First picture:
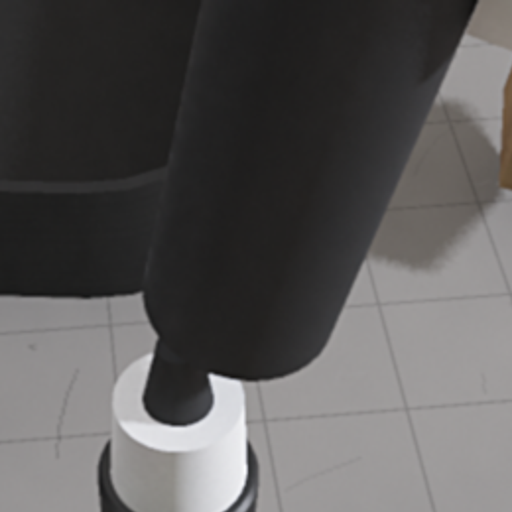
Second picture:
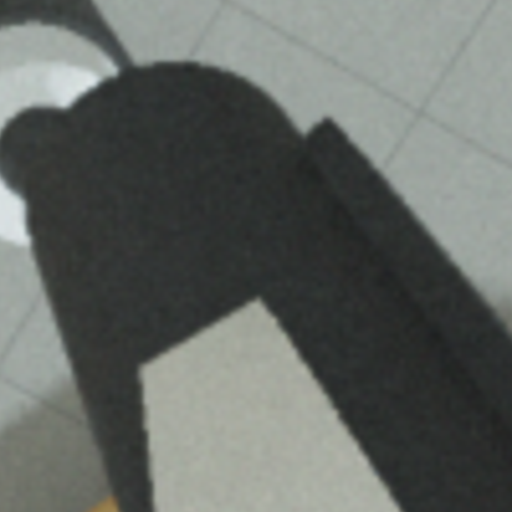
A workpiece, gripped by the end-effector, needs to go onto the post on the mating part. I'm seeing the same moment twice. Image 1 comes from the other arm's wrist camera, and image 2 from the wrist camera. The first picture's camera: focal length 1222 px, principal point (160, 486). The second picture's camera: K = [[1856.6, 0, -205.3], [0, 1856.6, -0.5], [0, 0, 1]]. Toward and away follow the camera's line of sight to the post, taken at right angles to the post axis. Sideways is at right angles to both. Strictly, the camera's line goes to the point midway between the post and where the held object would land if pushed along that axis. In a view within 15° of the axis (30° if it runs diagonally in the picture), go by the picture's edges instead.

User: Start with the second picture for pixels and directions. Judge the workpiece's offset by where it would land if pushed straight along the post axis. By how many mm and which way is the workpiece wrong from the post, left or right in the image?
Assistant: 6.6 mm right
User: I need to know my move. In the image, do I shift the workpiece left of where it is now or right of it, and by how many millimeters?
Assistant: Left of it, 6.6 mm
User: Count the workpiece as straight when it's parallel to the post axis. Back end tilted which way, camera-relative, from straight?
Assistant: Away from the camera.
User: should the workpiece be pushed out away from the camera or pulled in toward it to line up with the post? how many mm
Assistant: pulled in toward the camera, 3.3 mm
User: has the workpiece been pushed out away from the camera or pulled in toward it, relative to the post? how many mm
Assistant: pushed out away from the camera, 3.3 mm
